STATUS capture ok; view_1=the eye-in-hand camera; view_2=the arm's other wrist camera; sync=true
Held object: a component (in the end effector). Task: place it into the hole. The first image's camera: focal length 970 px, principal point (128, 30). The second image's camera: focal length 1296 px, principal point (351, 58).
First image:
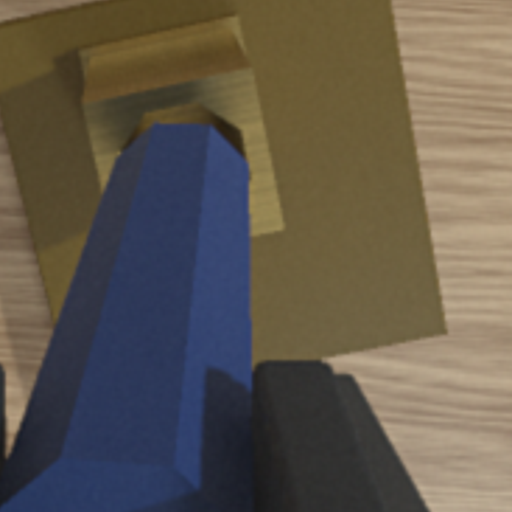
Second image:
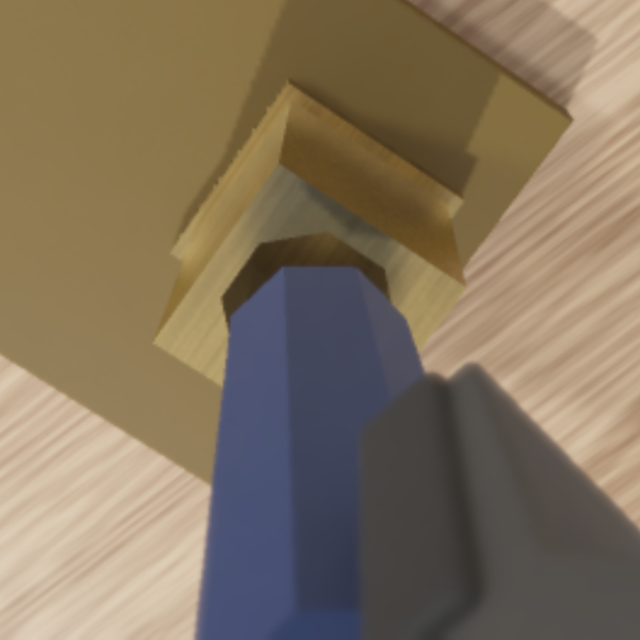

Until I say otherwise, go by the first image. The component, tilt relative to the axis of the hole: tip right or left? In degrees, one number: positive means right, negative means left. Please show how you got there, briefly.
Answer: Tip at (181, 187)
50 mm back along its center line: (153, 360)
If it were straight, that would be at (205, 347)
The difference has a component of 54.0 px left
At about 9.03 px/mm, that's 54.0 / 9.03 = 6.0 mm
Its tail end leans asin(6.0 / 50) = 7° that way, so its tip points right
Answer: +7

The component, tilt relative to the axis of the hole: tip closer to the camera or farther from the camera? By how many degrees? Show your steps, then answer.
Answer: Tip at (181, 187)
50 mm back along its center line: (153, 360)
If it were straight, that would be at (205, 347)
The difference has a component of 7.0 px farther from the camera
At about 8.34 px/mm, that's 7.0 / 8.34 = 0.8 mm
Its tail end leans asin(0.8 / 50) = 1° that way, so its tip points closer to the camera
Answer: closer, 1°

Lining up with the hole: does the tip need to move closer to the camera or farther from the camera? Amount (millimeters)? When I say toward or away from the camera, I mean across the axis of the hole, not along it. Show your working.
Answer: The first image: tip at (181, 187), hole at (184, 167)
The second image: tip at (317, 352), hole at (309, 315)
Let g be the gap along the axis, d the offset away from the first image's camera, and s the offset to the right in the first image
s ≈ -1.0 mm
In the first image it looks 3.0 mm out along the axis: 0.33 g + 0.94 d + 0.01 s = 3.0
In the second image it looks 4.4 mm out along the axis: 0.38 g - 0.5 d + 0.78 s = 4.4
Solving: g = 12.2 mm, d = -1.1 mm
Answer: farther, 1.1 mm
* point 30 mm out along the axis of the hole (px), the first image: (196, 236)
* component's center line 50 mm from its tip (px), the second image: (338, 540)
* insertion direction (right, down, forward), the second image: [0.00, -0.19, 0.98]
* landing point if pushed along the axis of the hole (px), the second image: (320, 314)
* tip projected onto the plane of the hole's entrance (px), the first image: (177, 162)
